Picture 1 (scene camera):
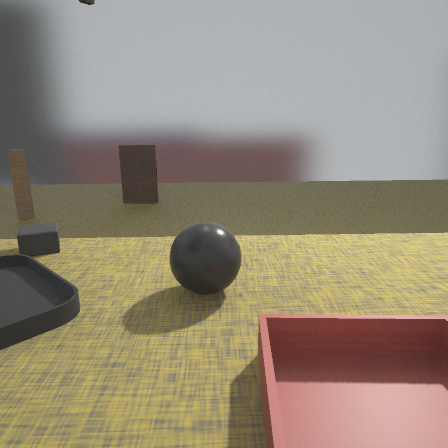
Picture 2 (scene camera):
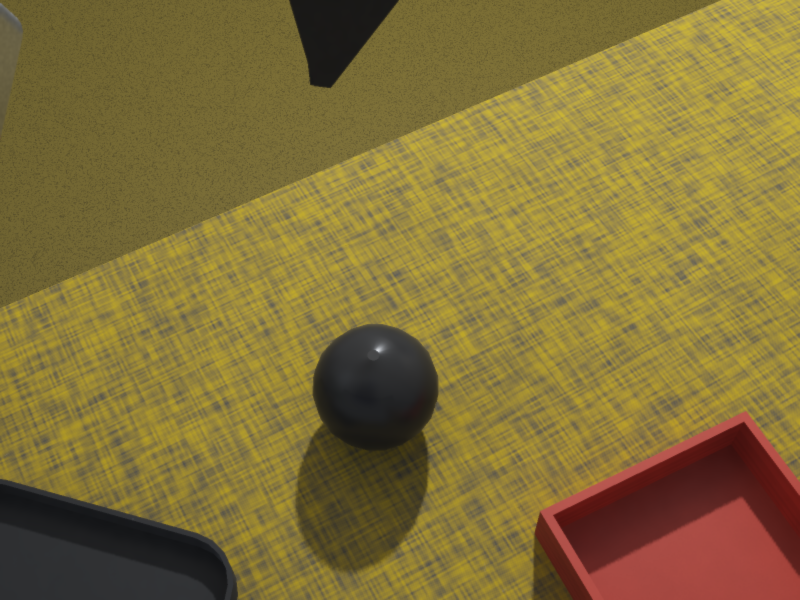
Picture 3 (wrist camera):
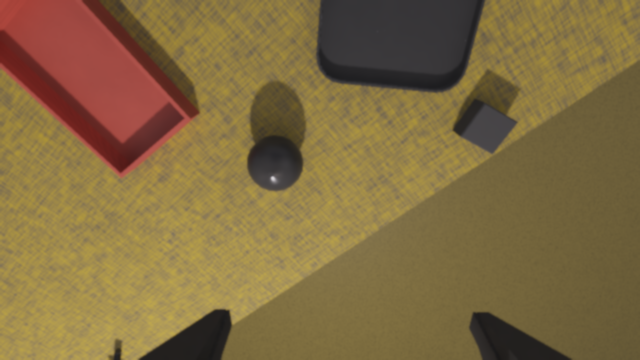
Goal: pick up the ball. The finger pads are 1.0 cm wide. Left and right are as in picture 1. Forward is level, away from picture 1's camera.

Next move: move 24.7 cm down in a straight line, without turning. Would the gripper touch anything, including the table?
Yes.
